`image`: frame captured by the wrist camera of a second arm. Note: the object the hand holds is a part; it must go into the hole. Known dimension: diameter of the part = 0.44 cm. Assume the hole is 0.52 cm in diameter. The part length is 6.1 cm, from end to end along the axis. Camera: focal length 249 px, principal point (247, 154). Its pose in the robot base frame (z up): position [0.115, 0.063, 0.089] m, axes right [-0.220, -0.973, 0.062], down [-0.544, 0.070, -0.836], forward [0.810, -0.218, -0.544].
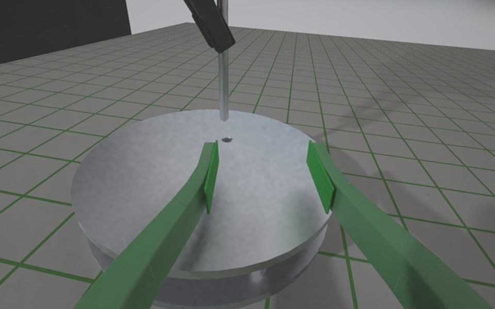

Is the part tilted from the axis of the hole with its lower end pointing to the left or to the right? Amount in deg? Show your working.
Lower end at (224, 121)
50 mm back along its center line: (222, 4)
If it were straight, that would be at (225, 4)
The difference has a component of 3.2 px to the left
At about 2.57 px/mm, that's 3.2 / 2.57 = 1.2 mm
Its tail end leans asin(1.2 / 50) = 1° that way, so its lower end points to the right
=> Right, 1°

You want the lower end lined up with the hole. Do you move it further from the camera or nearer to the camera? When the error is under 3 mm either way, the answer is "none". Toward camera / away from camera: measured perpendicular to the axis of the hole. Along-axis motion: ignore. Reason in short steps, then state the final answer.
Lower end at (224, 121), hole at (226, 139)
Gap along the axis ≈ 10.9 mm
Pushed straight in, it lands at (223, 139)
Its miss has a component of 0.5 px nearer to the camera
Scale that way ≈ 0.95 px/mm
Offset = 0.5 / 0.95 = 0.5 mm
=> none

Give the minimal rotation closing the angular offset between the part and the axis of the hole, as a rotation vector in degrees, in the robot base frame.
[1, -1, 0]

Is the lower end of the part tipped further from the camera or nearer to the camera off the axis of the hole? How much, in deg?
Nearer, 1°

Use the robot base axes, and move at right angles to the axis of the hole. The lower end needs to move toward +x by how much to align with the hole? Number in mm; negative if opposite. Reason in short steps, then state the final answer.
Move to the right ≈ 1.5 mm, along [-0.16, -0.99, 0.00]
Move further from the camera ≈ 0.5 mm, along [0.99, -0.16, 0.00]
x: 1.5 × -0.16 + 0.5 × 0.99 = 0.3 mm
=> 0.3

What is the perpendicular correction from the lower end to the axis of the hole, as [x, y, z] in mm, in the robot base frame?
[0.3, -1.6, 0.0]

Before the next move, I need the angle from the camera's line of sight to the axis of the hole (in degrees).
60°

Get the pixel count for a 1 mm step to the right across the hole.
1.9

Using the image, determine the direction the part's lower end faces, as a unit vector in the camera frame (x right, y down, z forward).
[-0.04, 0.84, 0.54]
